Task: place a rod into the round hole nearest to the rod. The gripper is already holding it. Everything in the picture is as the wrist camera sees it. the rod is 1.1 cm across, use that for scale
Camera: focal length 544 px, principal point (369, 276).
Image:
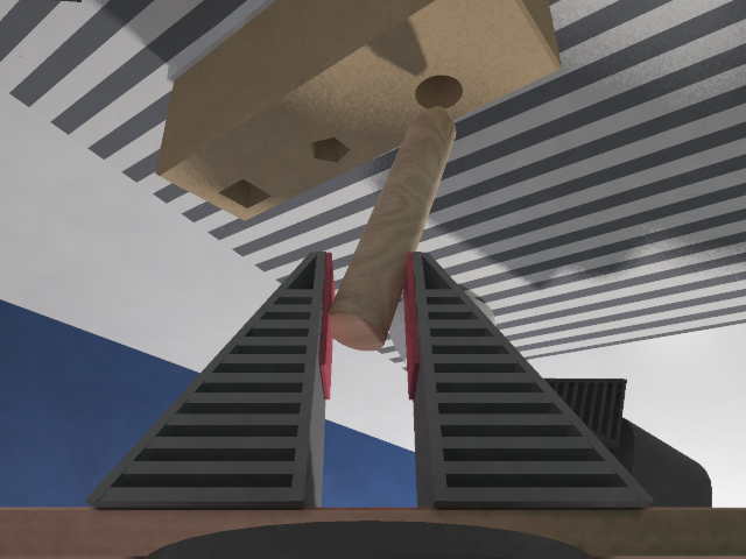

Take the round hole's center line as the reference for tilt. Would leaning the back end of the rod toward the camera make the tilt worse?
Yes
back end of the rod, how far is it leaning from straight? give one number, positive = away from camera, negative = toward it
-15.7°
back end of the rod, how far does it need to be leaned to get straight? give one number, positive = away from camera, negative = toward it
+15.7°
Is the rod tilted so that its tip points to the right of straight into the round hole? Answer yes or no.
yes
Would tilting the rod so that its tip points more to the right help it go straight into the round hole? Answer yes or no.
no
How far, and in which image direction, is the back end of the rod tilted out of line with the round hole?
14.9° to the left
